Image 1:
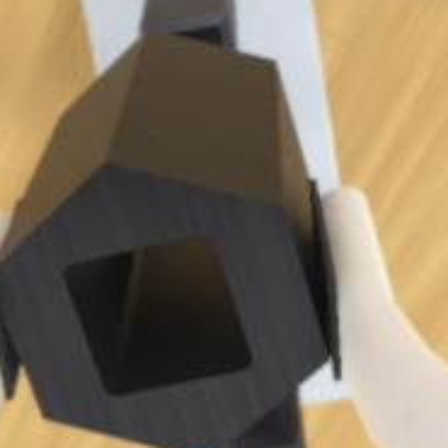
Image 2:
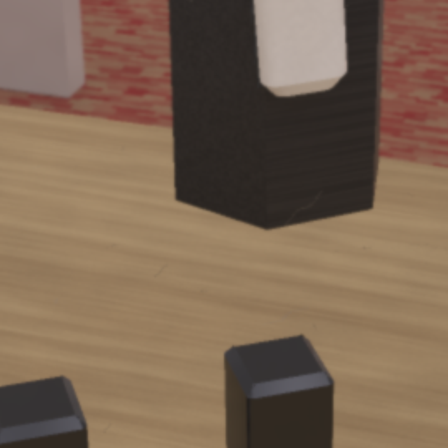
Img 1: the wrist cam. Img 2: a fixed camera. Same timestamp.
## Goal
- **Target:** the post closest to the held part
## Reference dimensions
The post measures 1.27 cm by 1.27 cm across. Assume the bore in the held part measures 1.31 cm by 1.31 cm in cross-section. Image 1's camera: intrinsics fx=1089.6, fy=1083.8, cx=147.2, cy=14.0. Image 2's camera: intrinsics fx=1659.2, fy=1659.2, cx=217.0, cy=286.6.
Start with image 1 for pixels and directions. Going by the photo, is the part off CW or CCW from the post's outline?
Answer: It's off 6° CCW.

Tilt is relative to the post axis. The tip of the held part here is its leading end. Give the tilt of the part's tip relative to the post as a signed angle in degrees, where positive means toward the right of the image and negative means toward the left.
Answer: +2°
